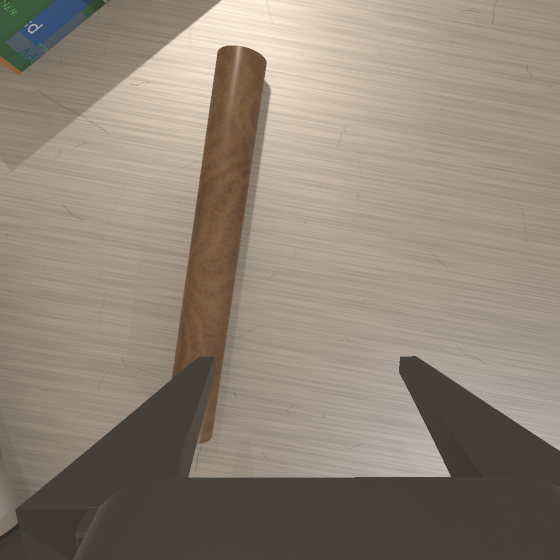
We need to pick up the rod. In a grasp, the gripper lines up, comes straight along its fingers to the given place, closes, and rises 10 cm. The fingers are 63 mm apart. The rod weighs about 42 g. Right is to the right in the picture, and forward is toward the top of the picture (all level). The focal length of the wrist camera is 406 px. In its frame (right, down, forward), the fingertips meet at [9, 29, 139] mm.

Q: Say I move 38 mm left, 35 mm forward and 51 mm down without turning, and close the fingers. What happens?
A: It's held firmly, and lifts cleanly.
